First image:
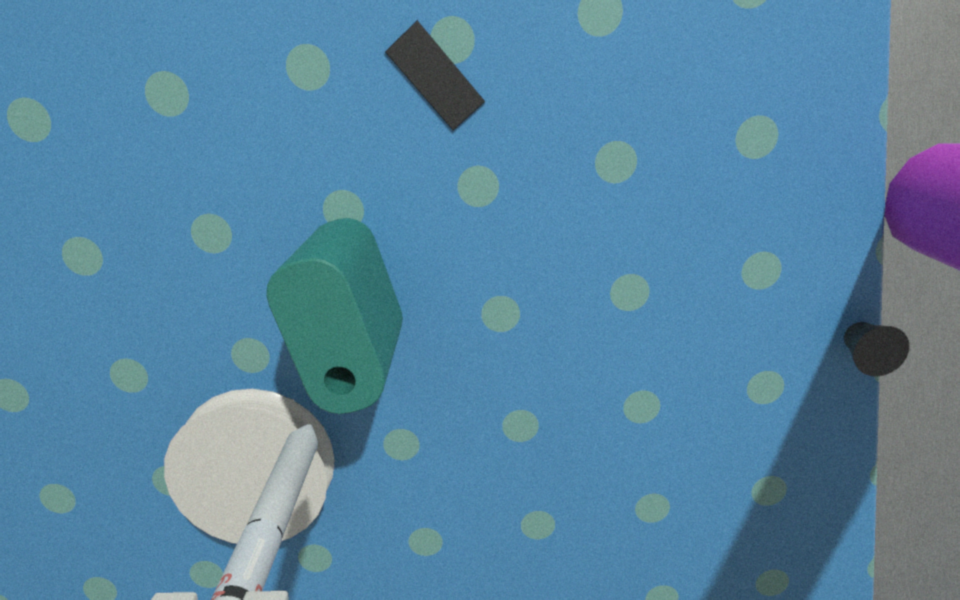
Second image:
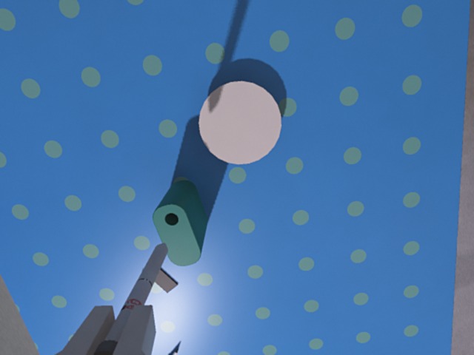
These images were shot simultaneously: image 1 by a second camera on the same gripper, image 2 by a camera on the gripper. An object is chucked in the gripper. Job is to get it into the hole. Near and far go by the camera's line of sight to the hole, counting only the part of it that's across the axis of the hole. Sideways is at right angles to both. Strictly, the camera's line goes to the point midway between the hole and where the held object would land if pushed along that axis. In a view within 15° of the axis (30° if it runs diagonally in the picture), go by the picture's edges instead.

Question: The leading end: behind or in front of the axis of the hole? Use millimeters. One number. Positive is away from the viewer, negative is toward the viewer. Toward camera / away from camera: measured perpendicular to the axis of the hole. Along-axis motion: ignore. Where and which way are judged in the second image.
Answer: 0.9
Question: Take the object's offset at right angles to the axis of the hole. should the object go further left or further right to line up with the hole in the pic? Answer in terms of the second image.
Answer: further left
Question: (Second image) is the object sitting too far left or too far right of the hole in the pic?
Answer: too far right
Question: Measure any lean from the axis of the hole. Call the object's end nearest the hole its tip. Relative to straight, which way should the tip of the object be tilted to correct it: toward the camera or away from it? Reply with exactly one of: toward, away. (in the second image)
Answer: toward
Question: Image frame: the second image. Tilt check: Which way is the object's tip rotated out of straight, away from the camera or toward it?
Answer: The tip is rotated 1.6° away from the camera.
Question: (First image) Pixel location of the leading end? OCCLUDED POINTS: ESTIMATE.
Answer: (308, 427)
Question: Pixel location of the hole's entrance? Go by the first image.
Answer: (339, 380)
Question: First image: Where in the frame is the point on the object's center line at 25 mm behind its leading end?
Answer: (287, 478)
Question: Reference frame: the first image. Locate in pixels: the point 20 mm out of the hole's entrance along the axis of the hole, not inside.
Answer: (328, 408)
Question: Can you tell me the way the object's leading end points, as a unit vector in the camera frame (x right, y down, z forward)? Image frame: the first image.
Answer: [-0.01, -0.36, 0.93]
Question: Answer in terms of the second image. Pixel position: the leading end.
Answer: (164, 244)
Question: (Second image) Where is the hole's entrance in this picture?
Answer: (171, 219)
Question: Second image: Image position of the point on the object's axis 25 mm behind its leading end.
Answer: (154, 263)
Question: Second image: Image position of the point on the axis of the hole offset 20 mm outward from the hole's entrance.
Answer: (166, 230)
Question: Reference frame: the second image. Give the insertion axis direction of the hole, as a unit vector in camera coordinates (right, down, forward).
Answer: [0.00, -0.30, 0.96]
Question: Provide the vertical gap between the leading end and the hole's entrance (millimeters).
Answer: 35.9
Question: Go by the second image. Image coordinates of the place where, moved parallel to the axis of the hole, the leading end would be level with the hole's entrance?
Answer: (174, 221)
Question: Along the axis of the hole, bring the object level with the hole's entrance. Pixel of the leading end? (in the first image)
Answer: (332, 375)
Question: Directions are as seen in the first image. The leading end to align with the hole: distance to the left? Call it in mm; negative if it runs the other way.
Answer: -3.0
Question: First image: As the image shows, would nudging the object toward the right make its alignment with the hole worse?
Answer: No
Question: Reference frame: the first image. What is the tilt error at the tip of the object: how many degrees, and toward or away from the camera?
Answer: 1.6° toward the camera
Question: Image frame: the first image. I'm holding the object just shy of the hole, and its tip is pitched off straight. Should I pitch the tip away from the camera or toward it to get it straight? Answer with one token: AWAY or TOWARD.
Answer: AWAY
